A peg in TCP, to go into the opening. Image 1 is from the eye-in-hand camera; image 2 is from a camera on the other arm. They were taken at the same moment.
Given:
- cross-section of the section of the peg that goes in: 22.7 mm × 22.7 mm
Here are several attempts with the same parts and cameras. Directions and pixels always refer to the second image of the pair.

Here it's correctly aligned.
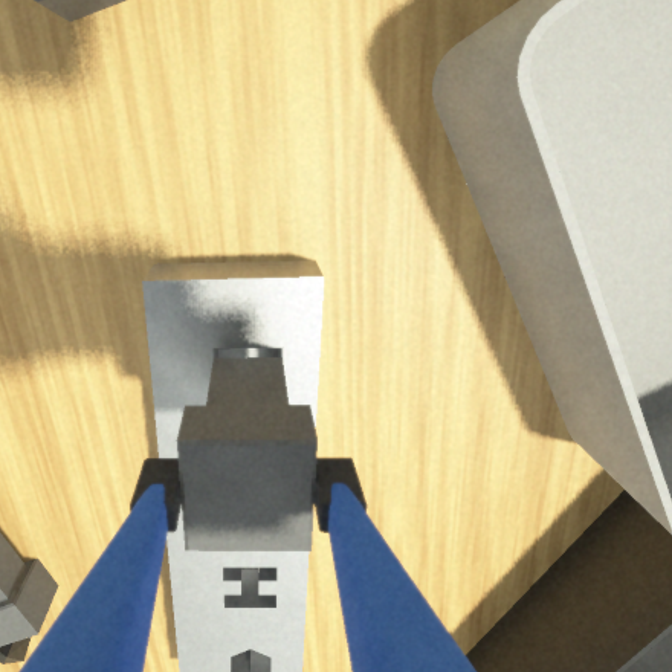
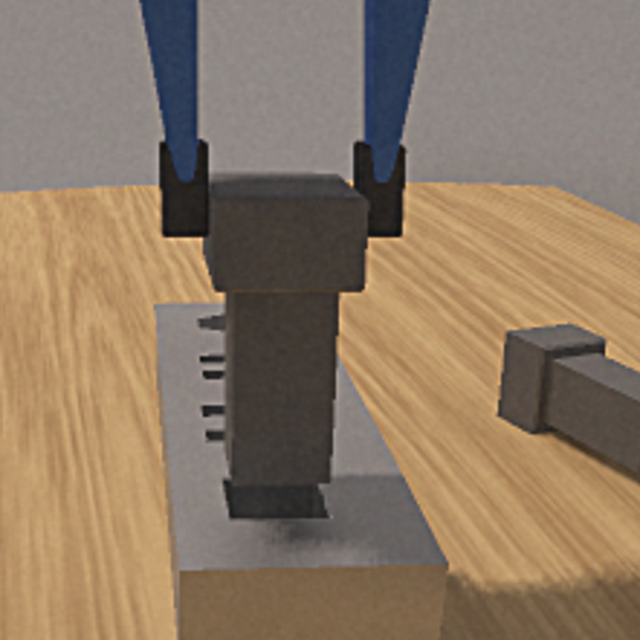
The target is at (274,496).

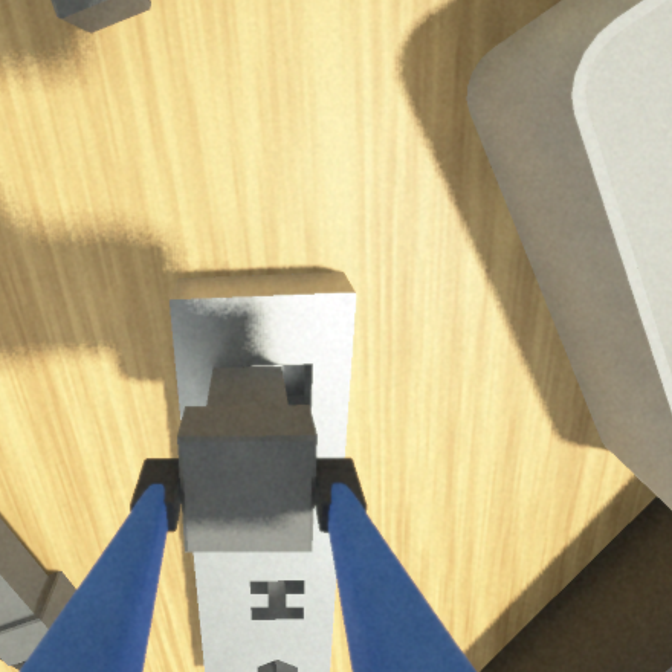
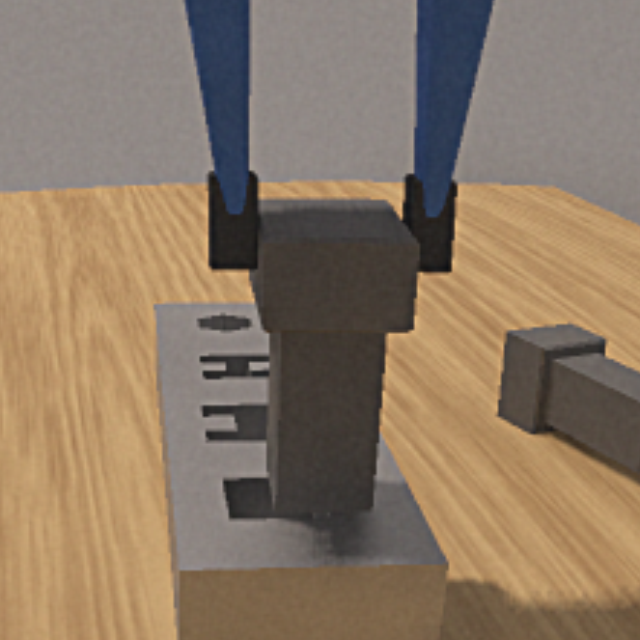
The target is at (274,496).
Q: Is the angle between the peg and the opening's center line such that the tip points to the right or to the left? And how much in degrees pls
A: 0°
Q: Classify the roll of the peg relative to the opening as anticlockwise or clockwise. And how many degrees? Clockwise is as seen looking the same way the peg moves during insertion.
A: 1° clockwise
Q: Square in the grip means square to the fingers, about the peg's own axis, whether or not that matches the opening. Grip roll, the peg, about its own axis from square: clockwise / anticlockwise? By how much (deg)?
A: 0°
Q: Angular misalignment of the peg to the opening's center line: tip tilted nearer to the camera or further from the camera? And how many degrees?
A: 5° further

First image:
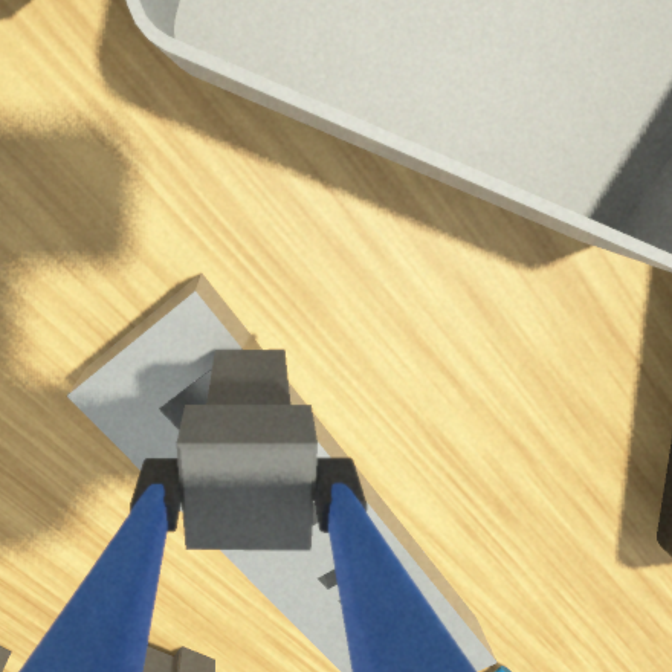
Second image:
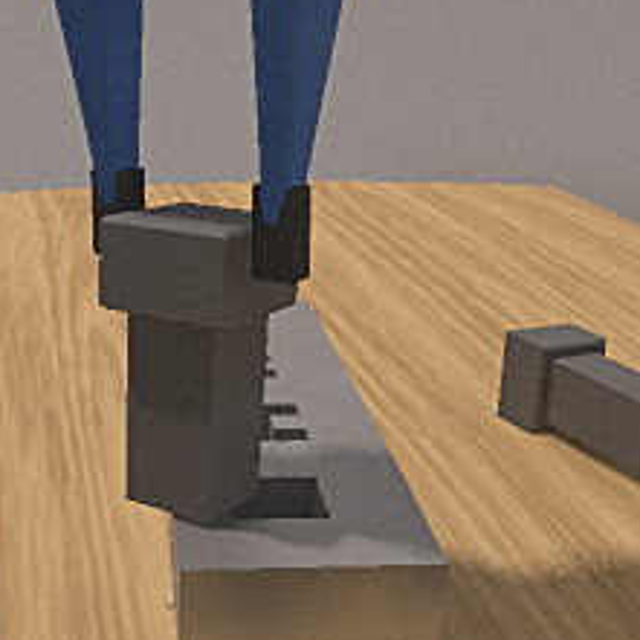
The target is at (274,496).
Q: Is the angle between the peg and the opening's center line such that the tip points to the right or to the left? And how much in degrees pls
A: 2° left
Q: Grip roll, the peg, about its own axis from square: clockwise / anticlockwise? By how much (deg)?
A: 0°
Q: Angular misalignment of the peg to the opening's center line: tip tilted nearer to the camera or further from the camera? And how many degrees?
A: 2° nearer
